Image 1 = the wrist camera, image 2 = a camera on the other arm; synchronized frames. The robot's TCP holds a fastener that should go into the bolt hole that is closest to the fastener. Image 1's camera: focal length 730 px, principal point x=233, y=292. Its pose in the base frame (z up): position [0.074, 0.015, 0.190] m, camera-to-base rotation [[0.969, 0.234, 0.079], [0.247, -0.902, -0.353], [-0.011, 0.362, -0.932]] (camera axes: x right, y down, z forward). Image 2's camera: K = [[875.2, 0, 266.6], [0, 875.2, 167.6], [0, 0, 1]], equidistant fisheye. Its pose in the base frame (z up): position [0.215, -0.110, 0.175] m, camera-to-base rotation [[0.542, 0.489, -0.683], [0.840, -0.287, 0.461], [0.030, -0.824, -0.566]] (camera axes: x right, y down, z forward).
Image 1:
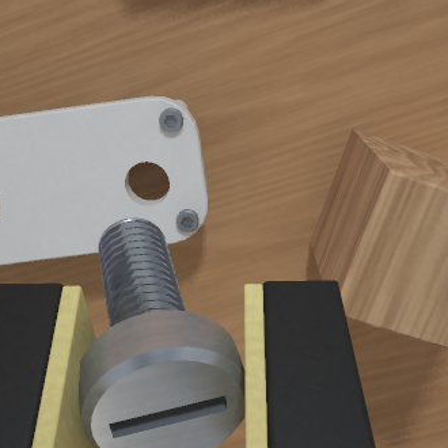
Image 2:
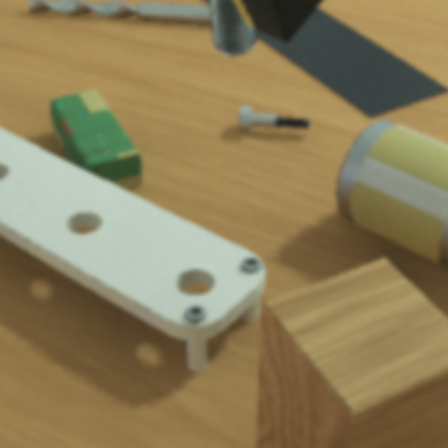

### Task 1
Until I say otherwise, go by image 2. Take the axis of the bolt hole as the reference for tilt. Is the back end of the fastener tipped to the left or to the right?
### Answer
left

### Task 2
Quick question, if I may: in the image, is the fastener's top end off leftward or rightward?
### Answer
It is off 3° leftward.

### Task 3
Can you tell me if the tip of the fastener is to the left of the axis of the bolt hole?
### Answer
no

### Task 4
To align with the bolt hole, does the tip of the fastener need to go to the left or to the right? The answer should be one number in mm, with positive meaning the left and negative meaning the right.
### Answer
9.8

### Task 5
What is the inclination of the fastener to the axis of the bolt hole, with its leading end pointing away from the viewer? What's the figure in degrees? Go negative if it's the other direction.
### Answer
23

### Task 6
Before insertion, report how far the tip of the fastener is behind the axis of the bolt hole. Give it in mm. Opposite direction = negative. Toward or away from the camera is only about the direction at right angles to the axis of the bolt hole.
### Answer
0.2
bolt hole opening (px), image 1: x=147, y=184
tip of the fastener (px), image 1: x=131, y=245
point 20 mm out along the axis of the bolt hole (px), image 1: x=135, y=205
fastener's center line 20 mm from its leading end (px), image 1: x=151, y=337
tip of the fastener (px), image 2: x=234, y=40
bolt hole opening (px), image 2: x=195, y=282
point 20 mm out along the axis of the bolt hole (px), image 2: x=193, y=223
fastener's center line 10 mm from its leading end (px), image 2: x=233, y=9
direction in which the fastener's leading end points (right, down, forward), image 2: [0.00, 0.54, 0.84]
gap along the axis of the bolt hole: 70.9 mm
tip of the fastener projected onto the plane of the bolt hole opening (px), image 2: x=232, y=281
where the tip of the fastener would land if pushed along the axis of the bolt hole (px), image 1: x=174, y=153
